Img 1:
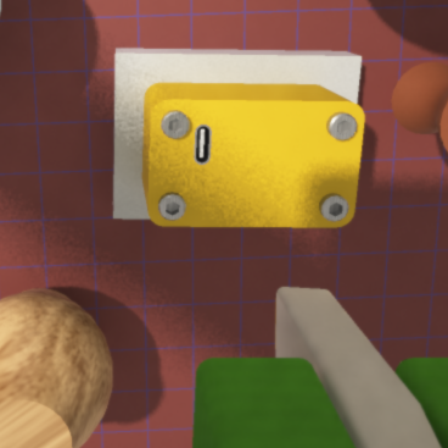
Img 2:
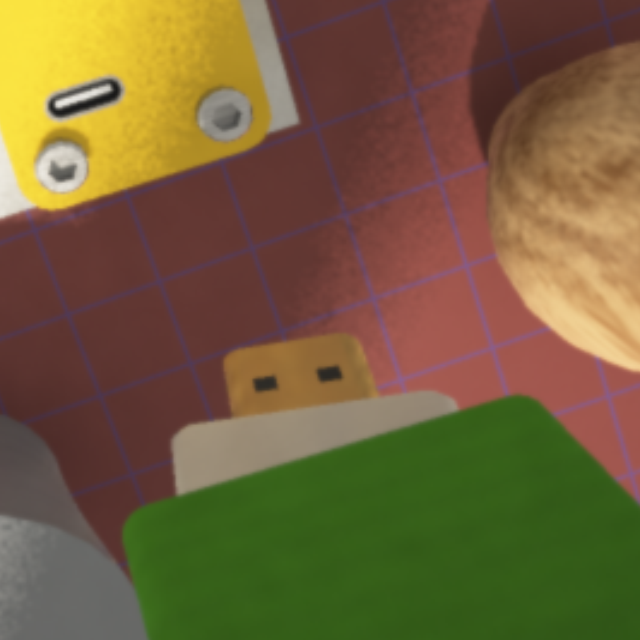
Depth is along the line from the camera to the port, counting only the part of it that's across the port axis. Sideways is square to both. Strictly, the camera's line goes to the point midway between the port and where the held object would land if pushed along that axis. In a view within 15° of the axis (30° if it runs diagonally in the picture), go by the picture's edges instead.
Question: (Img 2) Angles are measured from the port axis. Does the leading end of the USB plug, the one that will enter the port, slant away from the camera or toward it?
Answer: toward
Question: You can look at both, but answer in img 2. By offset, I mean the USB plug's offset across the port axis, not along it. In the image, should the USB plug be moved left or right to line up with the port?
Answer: Left
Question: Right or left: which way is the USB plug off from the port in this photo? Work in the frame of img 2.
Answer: It's off to the right.
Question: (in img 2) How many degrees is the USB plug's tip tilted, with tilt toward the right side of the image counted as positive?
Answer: 12°
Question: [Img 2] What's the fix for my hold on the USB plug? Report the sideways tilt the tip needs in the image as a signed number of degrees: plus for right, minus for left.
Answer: -12°
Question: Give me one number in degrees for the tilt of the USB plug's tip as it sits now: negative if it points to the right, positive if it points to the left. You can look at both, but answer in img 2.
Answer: -12°
